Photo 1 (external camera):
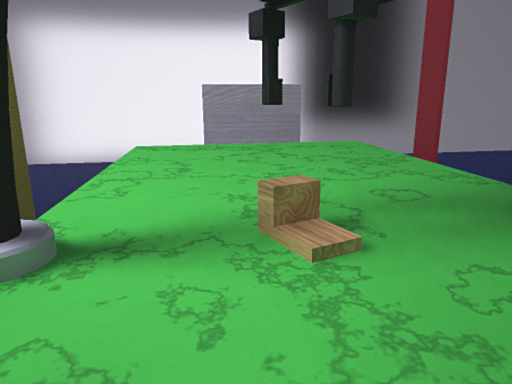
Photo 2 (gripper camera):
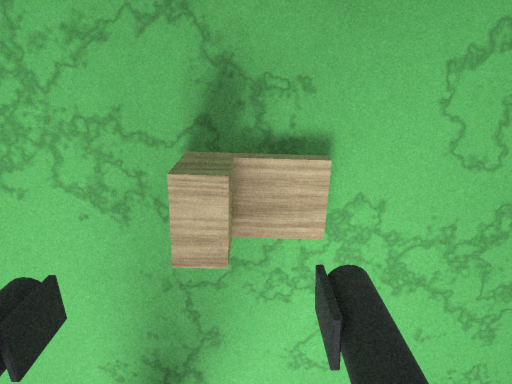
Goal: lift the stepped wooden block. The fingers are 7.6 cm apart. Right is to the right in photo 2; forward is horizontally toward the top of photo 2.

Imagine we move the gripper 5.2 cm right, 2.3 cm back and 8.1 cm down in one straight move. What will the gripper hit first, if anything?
The stepped wooden block

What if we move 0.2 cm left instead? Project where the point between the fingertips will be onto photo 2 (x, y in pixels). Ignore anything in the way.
[181, 291]

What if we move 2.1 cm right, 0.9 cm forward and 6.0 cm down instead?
[257, 195]
